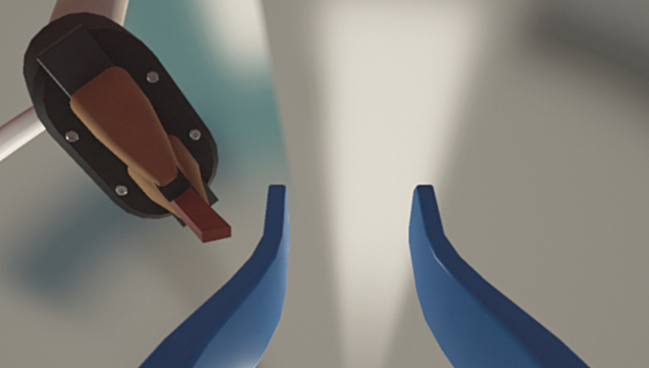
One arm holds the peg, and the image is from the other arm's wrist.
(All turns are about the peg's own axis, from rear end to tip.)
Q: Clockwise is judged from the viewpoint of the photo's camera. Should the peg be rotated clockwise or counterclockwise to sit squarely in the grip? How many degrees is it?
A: 32° counterclockwise
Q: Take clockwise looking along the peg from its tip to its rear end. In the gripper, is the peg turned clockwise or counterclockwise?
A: Clockwise
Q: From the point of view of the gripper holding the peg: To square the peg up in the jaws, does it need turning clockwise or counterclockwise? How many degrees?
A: 32° clockwise
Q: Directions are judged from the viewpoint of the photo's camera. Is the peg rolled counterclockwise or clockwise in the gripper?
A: Clockwise
